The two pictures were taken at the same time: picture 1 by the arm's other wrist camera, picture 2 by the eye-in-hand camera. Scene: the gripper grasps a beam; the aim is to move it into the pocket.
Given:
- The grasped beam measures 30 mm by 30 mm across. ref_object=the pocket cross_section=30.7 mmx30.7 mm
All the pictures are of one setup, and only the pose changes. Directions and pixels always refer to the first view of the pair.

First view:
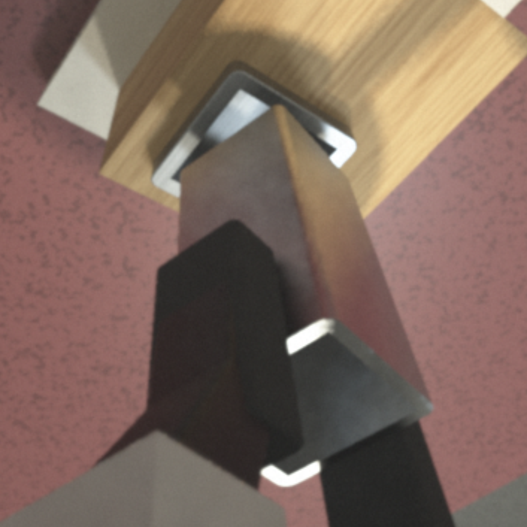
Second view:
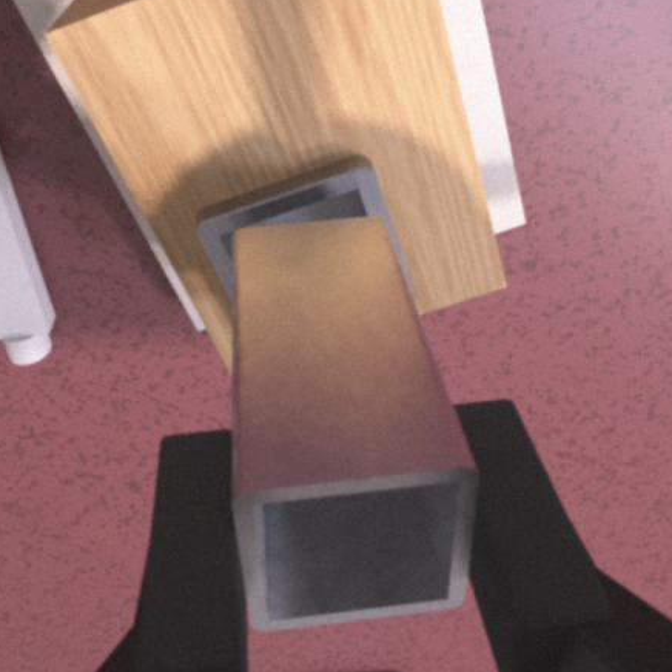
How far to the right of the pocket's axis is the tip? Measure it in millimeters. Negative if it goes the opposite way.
2.3

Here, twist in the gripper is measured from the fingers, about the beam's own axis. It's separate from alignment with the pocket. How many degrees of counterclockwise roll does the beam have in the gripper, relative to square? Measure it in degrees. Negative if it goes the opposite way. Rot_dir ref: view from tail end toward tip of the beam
0

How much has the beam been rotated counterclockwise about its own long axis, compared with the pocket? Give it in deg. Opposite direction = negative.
-16

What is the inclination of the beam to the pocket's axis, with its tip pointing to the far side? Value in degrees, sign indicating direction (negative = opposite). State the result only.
0
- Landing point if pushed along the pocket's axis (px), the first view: [262, 155]

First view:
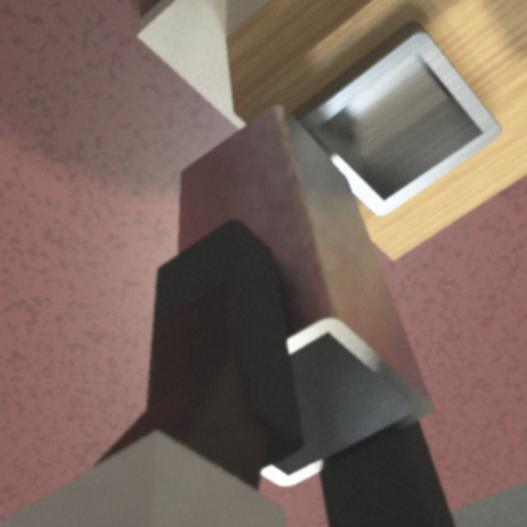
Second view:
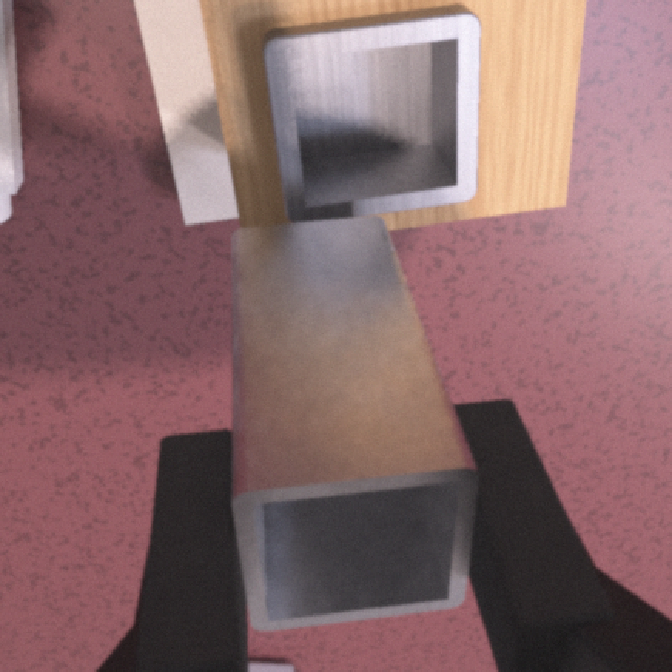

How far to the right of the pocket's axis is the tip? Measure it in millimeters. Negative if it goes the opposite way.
-33.9

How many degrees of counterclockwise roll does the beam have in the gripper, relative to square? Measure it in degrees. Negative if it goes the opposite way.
0

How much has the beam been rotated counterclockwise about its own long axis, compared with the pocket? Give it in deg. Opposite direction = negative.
-3

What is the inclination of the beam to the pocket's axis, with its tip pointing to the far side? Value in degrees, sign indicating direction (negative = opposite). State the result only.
0
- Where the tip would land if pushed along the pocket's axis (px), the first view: [263, 164]

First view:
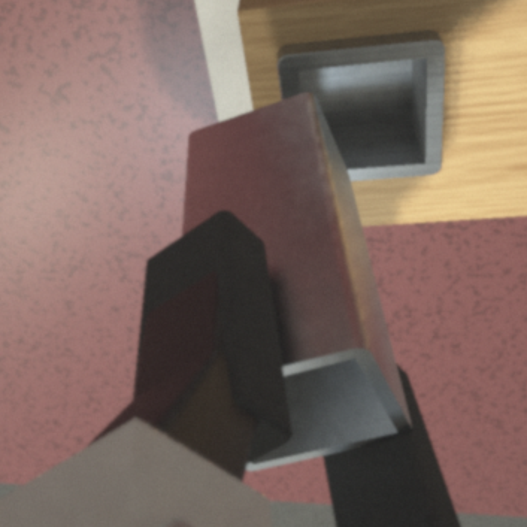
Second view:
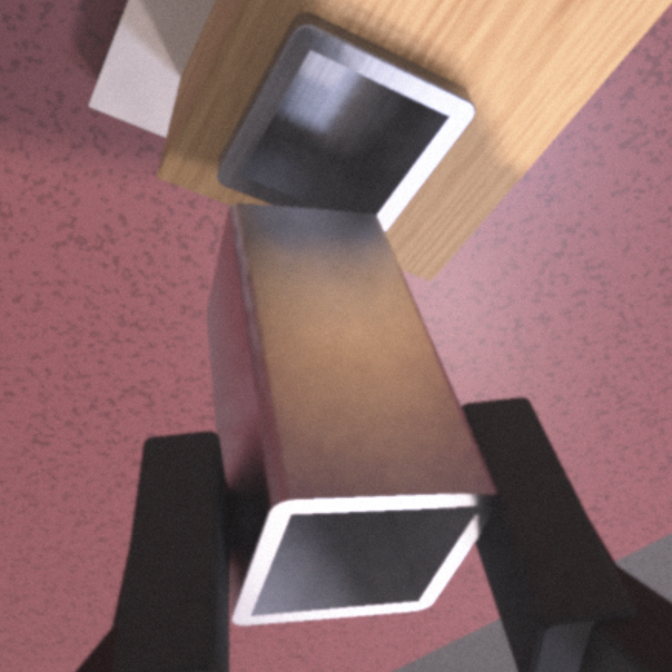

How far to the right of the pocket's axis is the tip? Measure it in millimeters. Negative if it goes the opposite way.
-22.4

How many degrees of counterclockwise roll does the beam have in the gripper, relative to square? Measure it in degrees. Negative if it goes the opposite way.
-16

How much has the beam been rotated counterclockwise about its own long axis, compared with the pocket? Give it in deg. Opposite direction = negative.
14

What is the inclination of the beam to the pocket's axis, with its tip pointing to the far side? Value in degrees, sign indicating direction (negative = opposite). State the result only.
-7
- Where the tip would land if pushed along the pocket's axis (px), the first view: [273, 125]

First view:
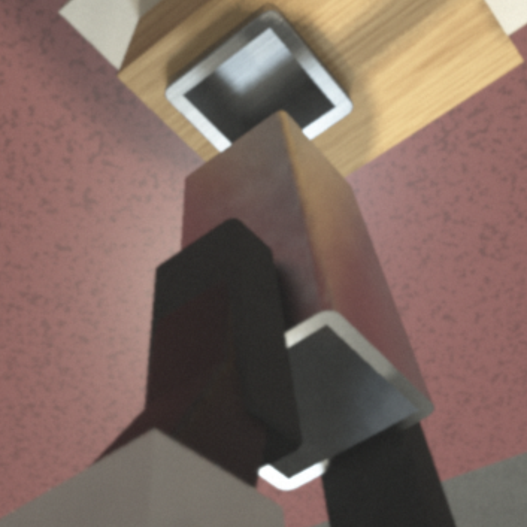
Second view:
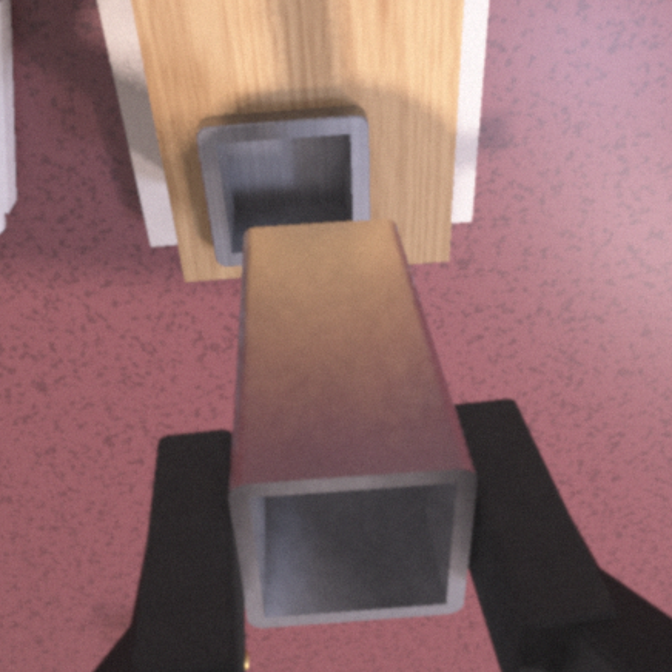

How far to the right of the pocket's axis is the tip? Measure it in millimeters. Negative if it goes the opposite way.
0.1

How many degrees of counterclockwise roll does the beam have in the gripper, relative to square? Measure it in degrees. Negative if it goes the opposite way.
0

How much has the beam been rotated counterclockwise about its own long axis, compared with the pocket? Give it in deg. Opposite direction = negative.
-1

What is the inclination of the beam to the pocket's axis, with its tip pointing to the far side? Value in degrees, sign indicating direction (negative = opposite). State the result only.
1
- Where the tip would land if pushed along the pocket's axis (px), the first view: [262, 122]

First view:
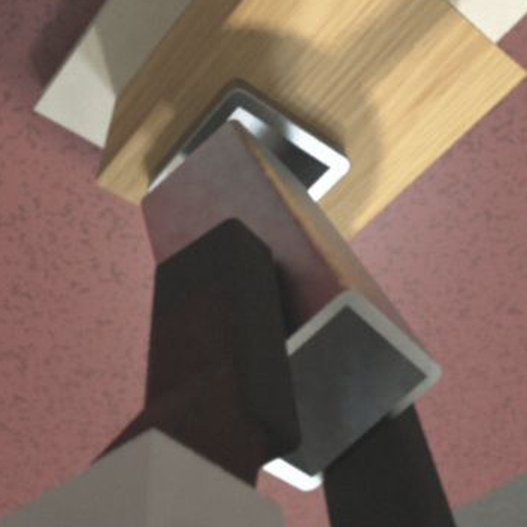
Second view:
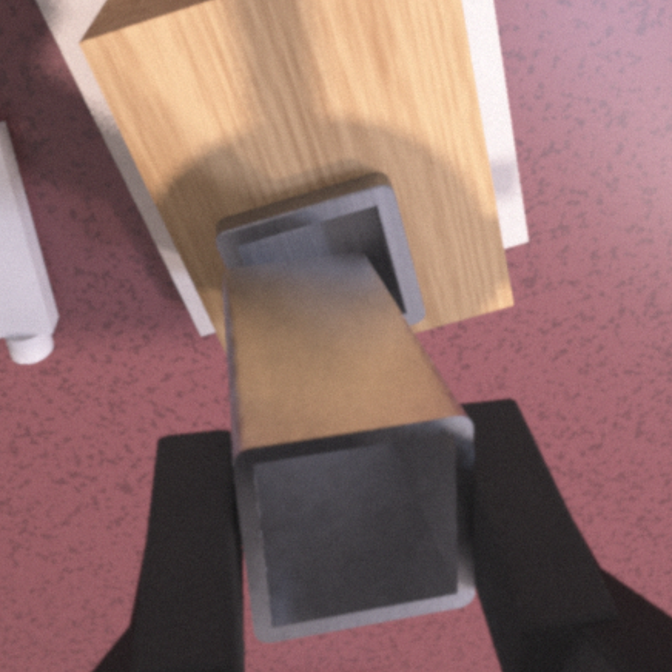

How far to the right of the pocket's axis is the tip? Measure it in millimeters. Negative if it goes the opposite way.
-6.0

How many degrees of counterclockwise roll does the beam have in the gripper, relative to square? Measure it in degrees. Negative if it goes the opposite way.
0

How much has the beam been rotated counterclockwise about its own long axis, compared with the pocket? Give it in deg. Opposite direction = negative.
-13

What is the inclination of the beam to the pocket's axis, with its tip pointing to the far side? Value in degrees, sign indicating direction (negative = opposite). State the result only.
5
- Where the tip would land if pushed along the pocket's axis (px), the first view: [224, 168]
